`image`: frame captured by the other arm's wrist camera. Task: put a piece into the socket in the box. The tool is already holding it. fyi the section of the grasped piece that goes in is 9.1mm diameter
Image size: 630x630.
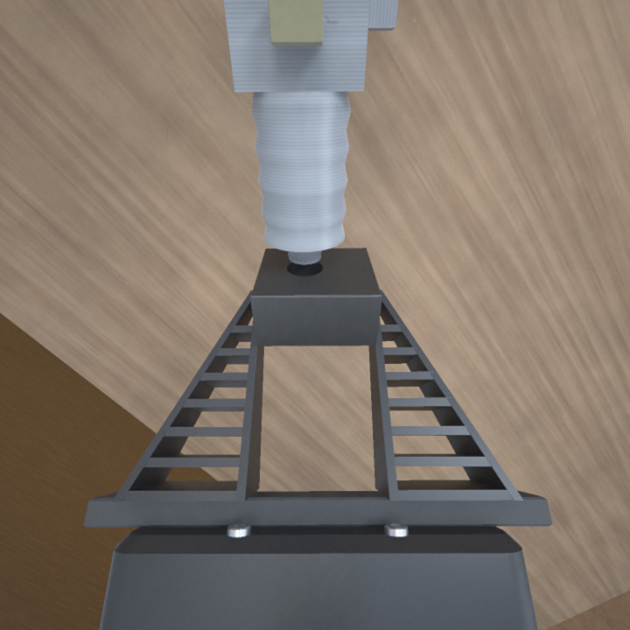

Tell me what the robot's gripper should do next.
It's lined up and straight, so slide it straight in.

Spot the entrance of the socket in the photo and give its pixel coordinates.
(305, 267)

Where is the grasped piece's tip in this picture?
(304, 257)

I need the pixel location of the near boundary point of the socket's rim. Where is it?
(305, 276)

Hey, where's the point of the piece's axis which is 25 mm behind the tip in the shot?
(302, 160)

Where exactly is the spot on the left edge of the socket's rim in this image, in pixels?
(286, 268)

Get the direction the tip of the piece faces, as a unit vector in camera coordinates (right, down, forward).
[0.01, 0.82, 0.57]

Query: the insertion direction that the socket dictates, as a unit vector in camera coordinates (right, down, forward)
[0.01, 0.82, 0.57]

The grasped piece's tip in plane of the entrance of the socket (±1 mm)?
no

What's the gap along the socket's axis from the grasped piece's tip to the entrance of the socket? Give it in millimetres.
3.2 mm

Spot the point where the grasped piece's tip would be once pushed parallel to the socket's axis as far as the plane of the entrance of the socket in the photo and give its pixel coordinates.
(305, 268)

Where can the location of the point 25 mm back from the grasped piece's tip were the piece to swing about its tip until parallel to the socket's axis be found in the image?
(302, 160)
